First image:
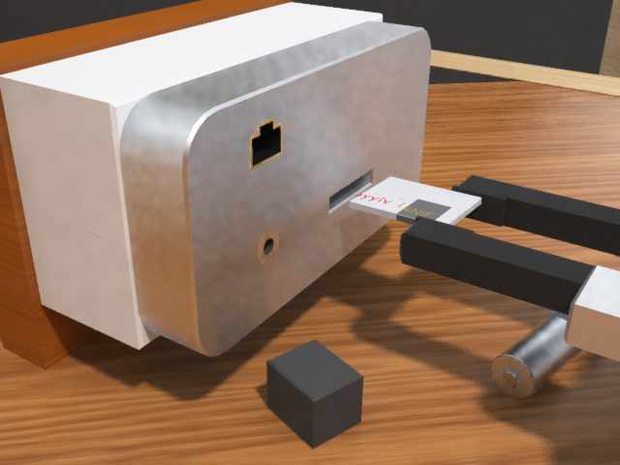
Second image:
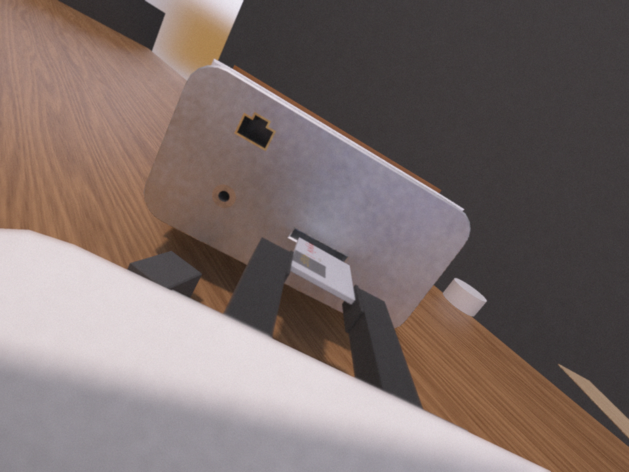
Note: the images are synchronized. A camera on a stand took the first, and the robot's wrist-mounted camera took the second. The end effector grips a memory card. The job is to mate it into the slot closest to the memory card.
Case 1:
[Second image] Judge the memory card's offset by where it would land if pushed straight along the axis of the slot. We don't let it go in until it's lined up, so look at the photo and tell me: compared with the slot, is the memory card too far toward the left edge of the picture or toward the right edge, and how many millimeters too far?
Toward the right edge, 1.7 mm
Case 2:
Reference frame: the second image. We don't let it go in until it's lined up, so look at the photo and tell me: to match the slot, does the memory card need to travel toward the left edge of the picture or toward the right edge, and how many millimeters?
Toward the left edge, 1.7 mm
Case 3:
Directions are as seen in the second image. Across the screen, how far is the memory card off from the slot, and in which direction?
1.7 mm to the right
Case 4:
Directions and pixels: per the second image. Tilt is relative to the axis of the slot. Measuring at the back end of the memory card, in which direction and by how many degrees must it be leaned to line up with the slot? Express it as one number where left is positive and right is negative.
-2°
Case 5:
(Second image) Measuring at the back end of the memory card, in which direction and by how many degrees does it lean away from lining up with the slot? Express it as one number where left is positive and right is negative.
+2°
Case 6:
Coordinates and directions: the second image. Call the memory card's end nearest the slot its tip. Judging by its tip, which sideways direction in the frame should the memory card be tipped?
Left
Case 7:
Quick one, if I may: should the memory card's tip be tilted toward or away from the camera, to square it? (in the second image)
Toward
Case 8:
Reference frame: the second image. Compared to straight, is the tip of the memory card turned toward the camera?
No
